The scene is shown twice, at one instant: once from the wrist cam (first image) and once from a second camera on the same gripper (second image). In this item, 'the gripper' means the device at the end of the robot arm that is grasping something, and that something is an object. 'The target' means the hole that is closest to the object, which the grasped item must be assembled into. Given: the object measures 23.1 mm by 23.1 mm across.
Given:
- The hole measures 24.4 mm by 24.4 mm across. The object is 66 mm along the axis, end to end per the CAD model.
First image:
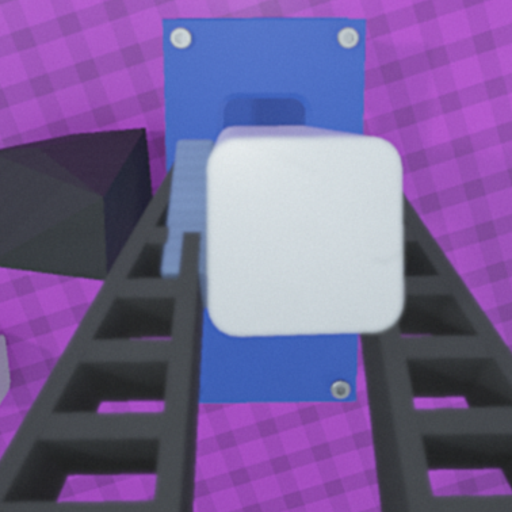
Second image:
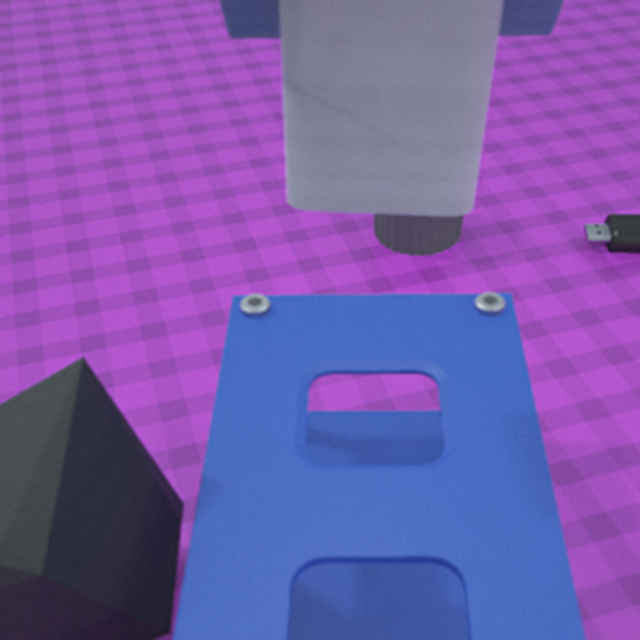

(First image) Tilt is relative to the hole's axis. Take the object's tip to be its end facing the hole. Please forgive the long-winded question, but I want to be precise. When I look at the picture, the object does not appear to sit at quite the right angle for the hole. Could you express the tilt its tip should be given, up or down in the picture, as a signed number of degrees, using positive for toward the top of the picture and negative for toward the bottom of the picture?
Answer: +10°

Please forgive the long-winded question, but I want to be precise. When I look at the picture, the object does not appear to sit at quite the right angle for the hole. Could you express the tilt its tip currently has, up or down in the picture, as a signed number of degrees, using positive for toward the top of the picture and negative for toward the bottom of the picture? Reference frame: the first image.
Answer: -10°

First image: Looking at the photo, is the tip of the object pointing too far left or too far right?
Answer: It's pointing too far left.

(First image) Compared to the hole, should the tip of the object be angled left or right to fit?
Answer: Right.
